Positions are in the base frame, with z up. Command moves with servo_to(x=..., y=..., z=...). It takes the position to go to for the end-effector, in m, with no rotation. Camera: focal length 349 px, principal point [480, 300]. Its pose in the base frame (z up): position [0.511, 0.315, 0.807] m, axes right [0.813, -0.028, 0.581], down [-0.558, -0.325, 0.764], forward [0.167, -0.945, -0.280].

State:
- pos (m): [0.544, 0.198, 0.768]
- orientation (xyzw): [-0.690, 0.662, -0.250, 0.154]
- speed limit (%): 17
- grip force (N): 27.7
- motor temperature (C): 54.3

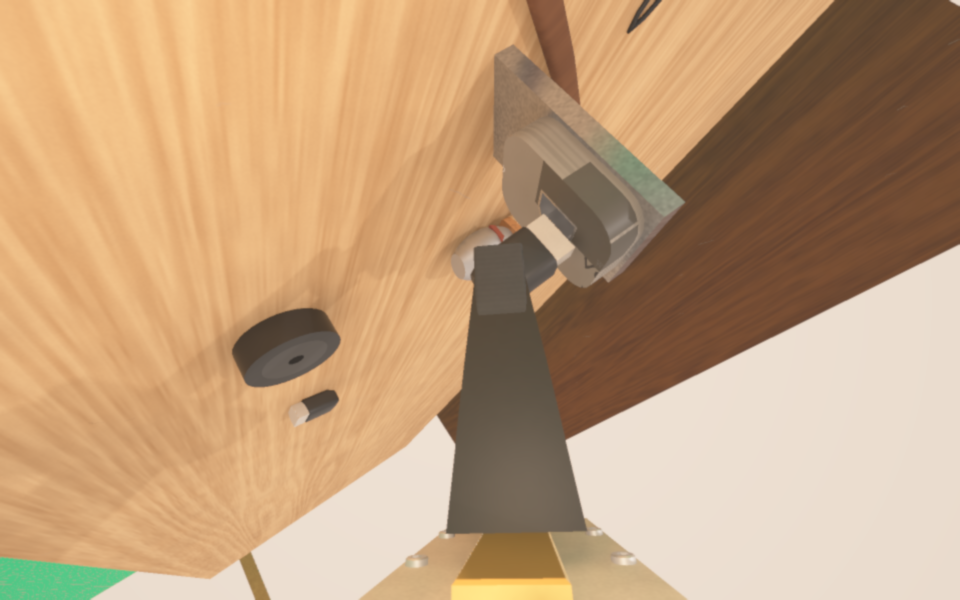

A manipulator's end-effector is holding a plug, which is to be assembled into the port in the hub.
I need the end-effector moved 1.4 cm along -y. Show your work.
Now at [0.544, 0.198, 0.768]
Move by [0.000, -0.014, 0.000]
x: 0.544 + 0.000 = 0.544
y: 0.198 - 0.014 = 0.184
z: 0.768 + 0.000 = 0.768
=> servo_to(x=0.544, y=0.184, z=0.768)
